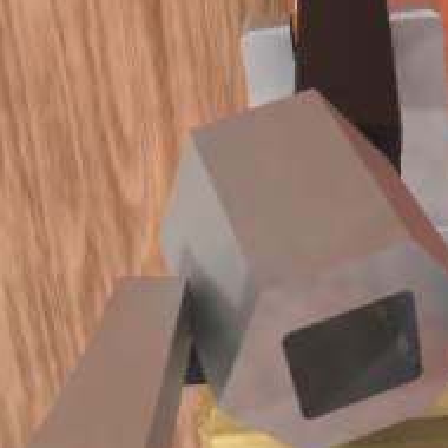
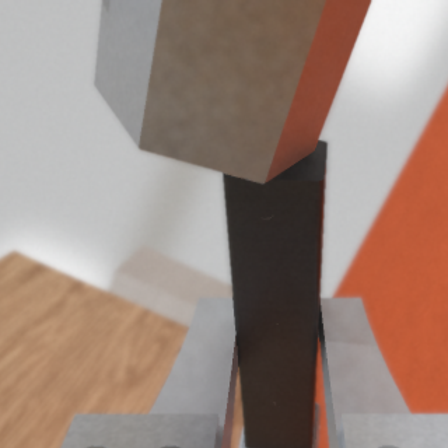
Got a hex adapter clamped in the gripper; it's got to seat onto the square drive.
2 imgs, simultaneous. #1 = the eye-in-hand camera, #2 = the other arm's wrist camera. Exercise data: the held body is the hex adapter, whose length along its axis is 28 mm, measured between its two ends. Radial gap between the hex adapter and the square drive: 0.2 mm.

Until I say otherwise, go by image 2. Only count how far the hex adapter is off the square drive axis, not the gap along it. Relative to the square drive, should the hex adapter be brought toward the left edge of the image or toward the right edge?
It should be brought toward the right edge.
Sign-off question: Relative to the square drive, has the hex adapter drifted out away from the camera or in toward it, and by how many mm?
Out away from the camera, 1.3 mm
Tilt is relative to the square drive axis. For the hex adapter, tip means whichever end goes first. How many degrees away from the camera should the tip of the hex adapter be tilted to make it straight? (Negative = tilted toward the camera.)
-4°
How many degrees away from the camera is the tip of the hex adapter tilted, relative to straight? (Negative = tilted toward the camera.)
4°
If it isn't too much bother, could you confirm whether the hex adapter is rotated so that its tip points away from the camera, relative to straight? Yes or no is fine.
Yes
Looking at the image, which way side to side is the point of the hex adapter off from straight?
Left
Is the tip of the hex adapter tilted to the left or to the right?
The tip is tilted to the left.
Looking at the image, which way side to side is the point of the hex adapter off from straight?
Left
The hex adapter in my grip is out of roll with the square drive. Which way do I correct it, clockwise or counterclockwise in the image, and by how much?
Clockwise, by 9°.
